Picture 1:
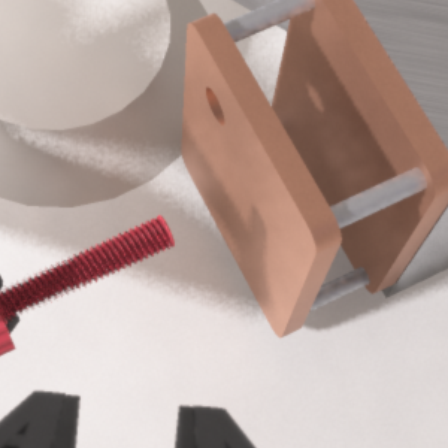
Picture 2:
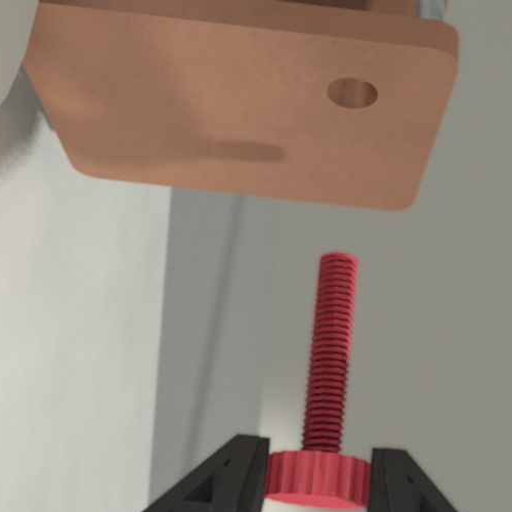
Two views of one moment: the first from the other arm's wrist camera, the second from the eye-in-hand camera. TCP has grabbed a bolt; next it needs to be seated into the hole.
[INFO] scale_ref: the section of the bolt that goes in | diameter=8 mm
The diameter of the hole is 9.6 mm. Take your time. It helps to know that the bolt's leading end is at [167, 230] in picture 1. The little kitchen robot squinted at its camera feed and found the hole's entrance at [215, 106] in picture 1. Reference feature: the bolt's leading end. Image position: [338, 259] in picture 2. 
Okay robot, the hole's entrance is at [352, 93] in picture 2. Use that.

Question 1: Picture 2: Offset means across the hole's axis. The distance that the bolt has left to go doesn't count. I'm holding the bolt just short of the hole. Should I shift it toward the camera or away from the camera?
I should shift it toward the camera.
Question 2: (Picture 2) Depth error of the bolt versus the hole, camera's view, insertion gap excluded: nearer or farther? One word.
farther
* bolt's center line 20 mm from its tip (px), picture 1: [84, 268]
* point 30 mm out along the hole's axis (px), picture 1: [96, 158]
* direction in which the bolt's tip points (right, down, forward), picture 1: [0.90, -0.41, 0.15]
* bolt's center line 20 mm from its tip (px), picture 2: [329, 354]
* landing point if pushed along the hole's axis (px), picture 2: [348, 158]
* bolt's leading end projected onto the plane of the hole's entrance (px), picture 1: [262, 187]
